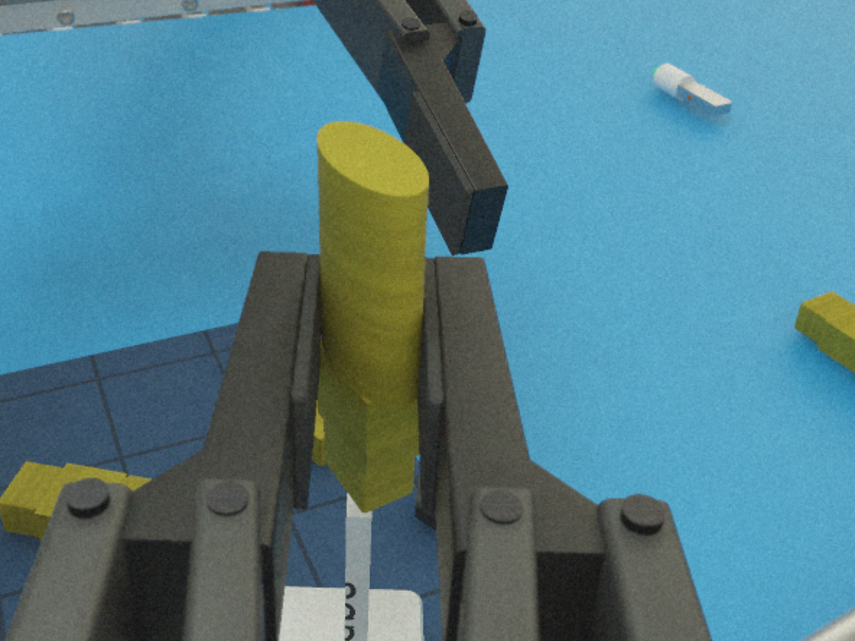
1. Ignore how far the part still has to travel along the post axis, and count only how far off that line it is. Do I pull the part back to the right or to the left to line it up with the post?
left

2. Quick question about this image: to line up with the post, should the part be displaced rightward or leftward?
It should be displaced leftward.

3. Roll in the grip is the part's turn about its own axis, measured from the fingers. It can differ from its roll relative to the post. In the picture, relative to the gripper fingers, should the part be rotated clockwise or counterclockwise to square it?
It should be rotated clockwise.

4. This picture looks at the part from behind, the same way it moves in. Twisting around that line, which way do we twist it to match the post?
Clockwise.

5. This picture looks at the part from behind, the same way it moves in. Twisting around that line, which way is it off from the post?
Counterclockwise.

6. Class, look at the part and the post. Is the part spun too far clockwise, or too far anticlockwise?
anticlockwise

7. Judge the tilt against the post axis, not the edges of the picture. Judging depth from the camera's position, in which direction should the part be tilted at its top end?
Away from the camera's position

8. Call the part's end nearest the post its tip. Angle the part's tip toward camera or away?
toward

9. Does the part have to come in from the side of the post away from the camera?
No

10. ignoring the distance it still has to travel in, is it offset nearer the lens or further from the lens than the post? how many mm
nearer the lens, 3.1 mm
